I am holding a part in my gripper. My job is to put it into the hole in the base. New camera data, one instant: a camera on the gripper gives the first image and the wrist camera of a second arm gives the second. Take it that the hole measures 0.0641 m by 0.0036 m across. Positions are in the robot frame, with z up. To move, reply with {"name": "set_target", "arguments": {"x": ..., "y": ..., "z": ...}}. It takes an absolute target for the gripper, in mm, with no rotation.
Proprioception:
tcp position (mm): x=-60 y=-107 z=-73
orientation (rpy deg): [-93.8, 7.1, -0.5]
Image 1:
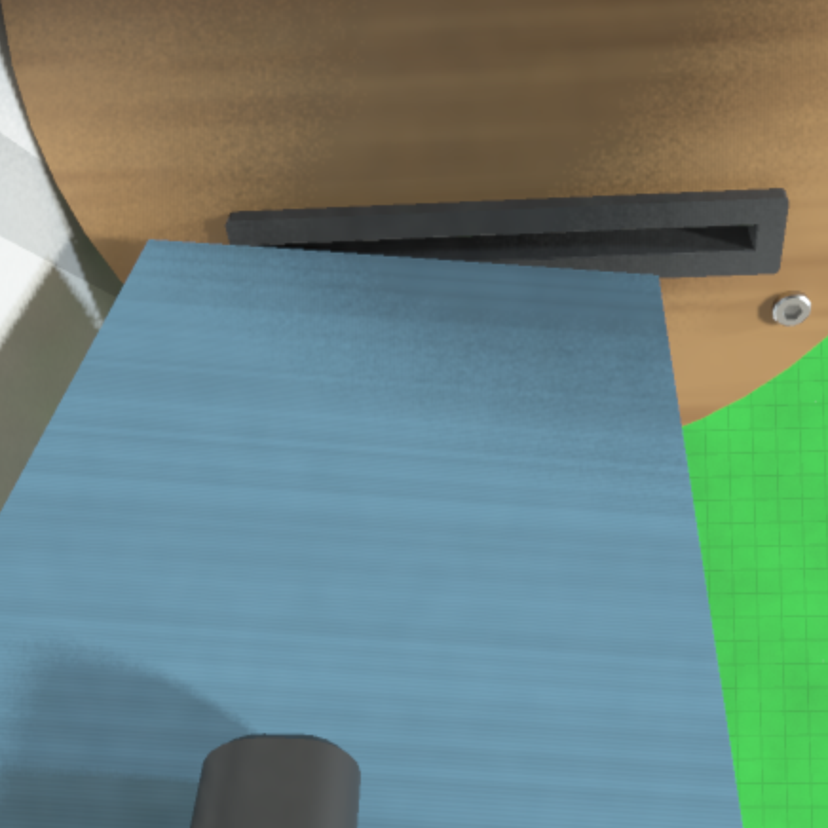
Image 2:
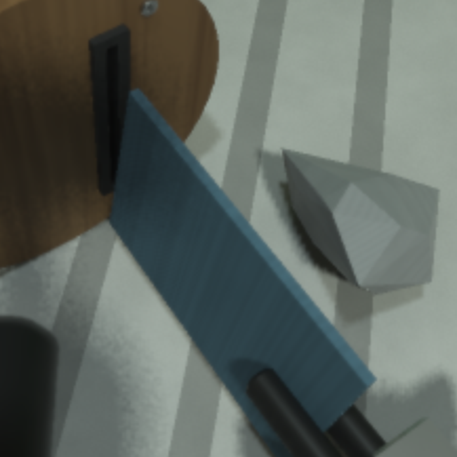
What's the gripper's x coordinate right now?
-60 mm
